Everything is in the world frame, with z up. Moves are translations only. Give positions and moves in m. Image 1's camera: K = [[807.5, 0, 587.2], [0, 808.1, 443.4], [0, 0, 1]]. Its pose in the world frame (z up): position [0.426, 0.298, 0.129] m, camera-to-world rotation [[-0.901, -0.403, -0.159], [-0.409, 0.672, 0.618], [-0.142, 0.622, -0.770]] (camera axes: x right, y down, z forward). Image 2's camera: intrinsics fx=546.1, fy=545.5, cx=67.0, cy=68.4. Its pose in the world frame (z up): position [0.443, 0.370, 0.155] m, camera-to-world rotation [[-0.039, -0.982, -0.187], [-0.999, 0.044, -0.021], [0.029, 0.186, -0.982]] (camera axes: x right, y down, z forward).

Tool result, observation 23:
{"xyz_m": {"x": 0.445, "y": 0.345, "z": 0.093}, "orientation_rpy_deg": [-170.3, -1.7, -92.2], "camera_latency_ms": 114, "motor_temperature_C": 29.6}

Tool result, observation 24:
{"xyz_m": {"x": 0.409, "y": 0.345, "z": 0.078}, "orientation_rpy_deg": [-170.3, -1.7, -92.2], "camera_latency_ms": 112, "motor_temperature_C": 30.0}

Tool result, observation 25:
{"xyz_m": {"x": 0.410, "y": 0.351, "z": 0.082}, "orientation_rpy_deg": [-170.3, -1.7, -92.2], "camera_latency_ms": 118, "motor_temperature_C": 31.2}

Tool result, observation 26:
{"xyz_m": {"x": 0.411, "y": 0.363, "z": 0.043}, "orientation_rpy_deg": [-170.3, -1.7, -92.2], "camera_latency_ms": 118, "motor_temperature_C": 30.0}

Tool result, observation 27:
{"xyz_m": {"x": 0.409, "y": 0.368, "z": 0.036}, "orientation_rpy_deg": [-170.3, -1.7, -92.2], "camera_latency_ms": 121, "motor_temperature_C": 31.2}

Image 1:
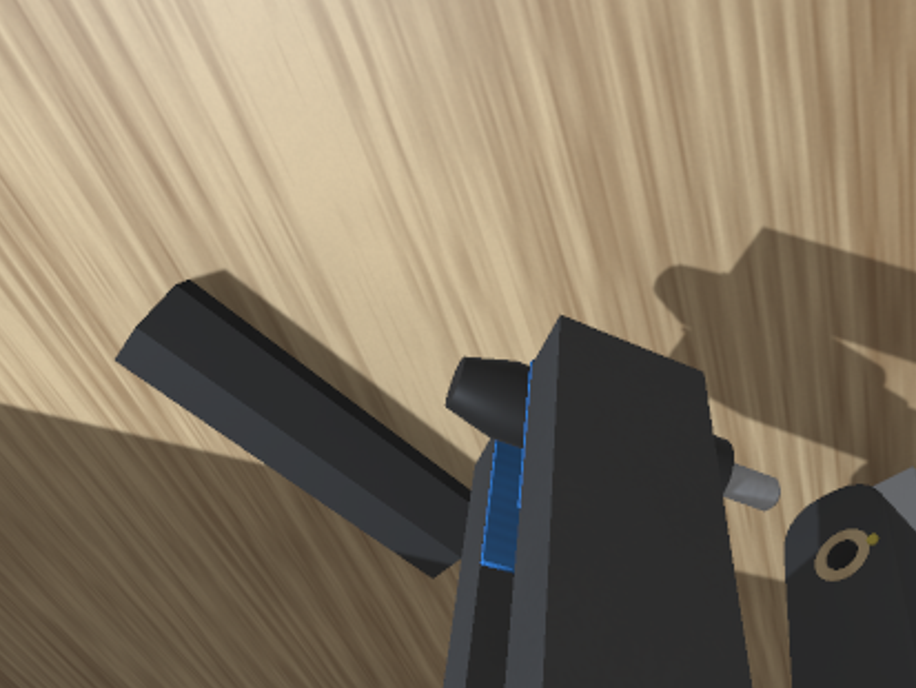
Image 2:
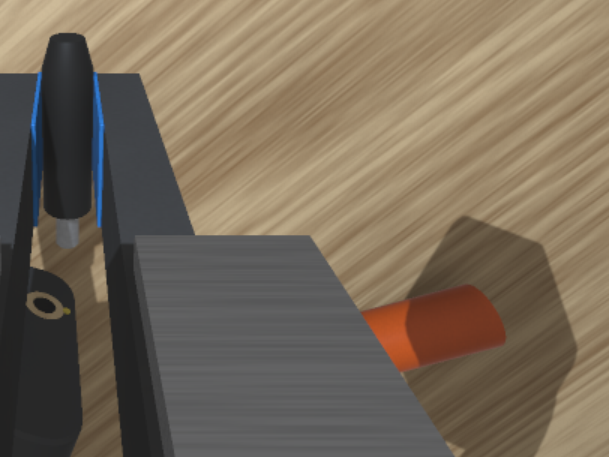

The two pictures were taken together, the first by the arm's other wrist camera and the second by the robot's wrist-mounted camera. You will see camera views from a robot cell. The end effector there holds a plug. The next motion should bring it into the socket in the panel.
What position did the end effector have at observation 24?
{"x": 0.409, "y": 0.345, "z": 0.078}
